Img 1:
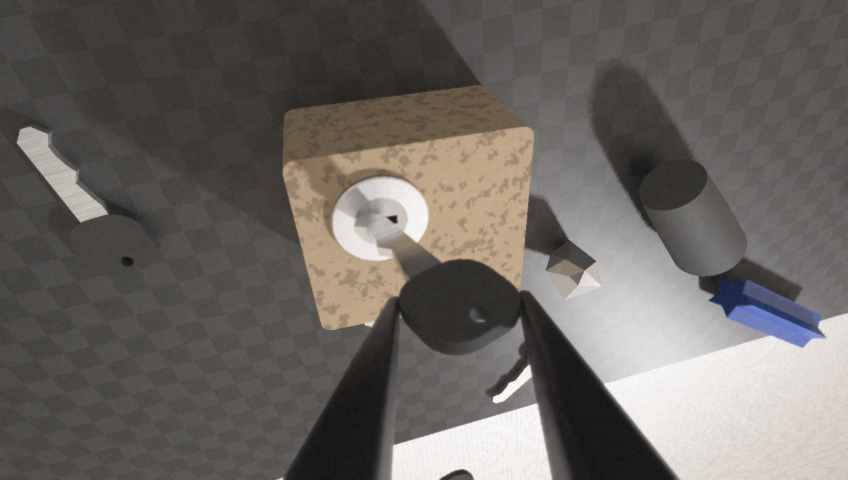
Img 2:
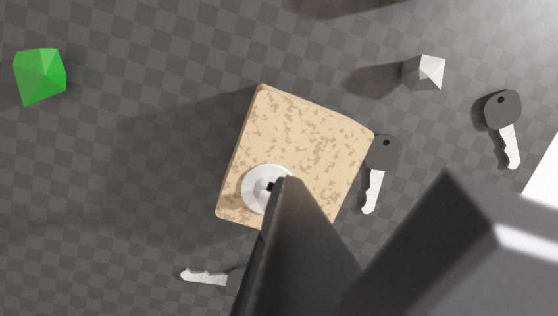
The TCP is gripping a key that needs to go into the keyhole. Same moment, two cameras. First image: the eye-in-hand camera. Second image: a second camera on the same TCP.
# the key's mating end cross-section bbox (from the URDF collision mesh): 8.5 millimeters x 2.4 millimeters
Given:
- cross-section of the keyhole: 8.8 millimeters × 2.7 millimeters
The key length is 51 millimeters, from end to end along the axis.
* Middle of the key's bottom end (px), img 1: [362, 219]
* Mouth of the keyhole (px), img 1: [381, 221]
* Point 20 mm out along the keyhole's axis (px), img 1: [395, 266]
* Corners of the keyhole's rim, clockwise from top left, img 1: [364, 220], [397, 214], [397, 223], [365, 228]
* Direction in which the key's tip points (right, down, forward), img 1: [-0.57, -0.44, 0.69]
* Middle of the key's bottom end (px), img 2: [260, 198]
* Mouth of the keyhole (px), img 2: [268, 190]
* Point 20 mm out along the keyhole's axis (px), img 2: [270, 210]
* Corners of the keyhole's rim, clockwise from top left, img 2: [269, 181], [274, 183], [268, 199], [262, 197]
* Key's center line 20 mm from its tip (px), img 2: [267, 202]
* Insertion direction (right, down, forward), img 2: [-0.08, -0.30, 0.95]
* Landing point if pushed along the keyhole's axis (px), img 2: [260, 197]
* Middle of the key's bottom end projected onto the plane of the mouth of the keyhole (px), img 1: [362, 218]

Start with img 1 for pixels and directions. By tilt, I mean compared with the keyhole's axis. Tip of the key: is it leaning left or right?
Left.

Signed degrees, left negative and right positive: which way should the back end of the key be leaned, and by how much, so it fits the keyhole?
-21.0°

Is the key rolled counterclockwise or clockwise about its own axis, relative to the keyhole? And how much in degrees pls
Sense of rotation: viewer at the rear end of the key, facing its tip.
1.1° counterclockwise

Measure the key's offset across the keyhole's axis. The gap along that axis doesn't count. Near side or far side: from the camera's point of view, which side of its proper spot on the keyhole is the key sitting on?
Near side

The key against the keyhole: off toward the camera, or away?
toward the camera

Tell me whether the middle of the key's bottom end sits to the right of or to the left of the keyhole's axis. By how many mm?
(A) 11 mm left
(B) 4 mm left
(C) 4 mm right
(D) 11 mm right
B

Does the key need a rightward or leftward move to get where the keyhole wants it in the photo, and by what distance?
Rightward, 4 mm
